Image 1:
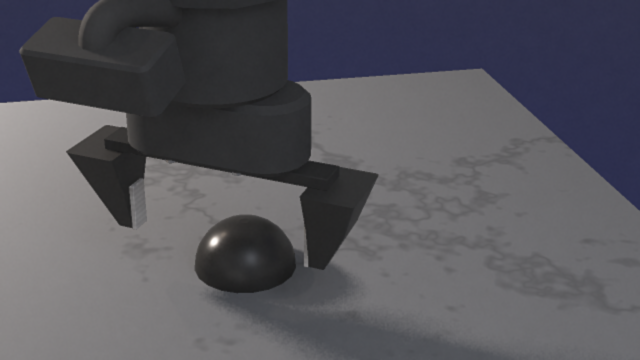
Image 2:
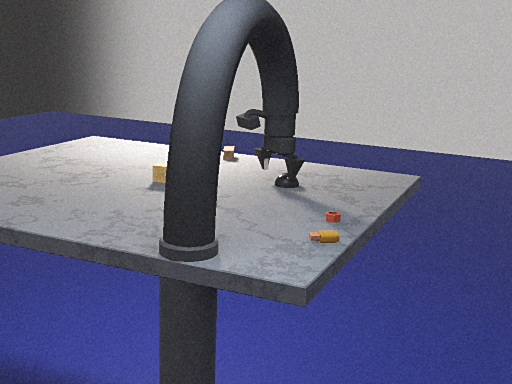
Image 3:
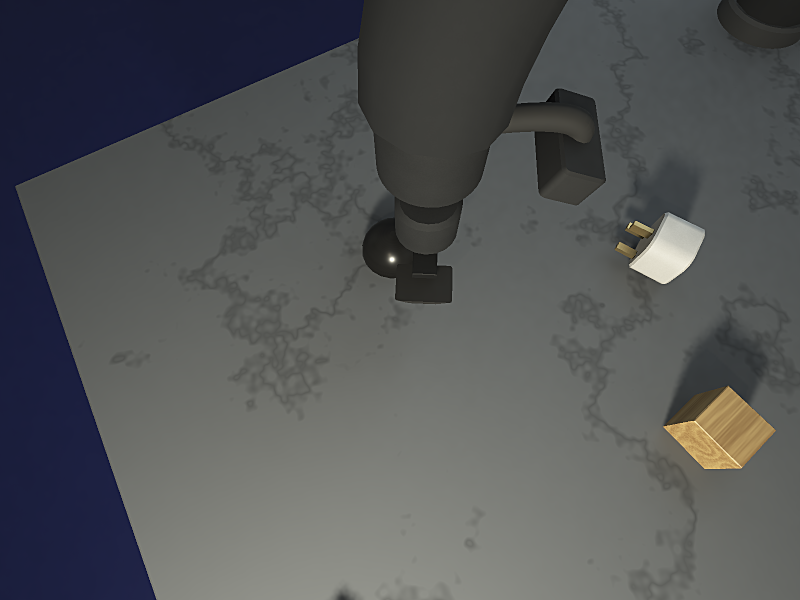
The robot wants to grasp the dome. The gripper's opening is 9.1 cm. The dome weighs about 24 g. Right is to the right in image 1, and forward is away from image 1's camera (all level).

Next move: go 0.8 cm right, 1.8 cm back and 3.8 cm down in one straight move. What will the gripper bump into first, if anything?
The table
